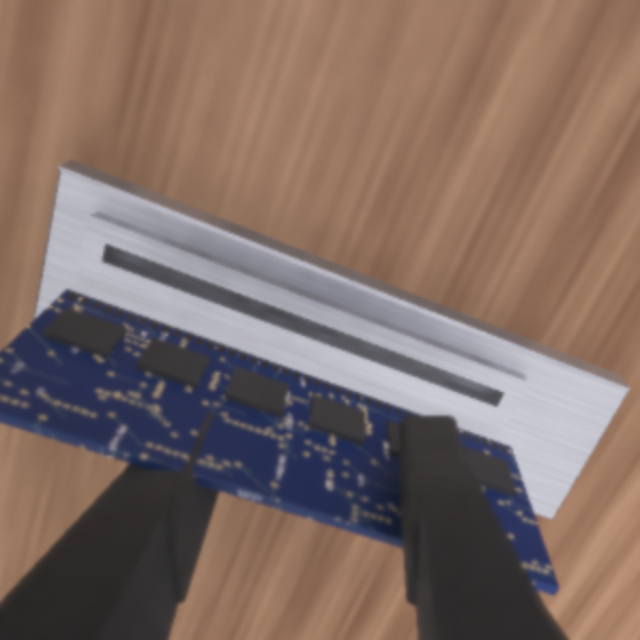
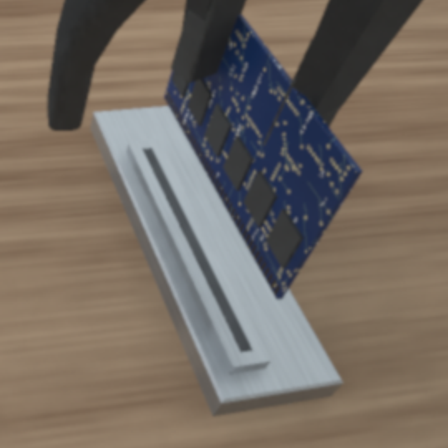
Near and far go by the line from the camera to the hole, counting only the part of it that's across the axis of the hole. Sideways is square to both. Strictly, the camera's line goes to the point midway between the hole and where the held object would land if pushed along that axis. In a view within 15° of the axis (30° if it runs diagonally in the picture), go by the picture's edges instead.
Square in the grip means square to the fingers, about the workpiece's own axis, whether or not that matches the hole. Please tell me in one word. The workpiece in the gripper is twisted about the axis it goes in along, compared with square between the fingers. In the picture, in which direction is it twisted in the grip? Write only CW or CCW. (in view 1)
CW
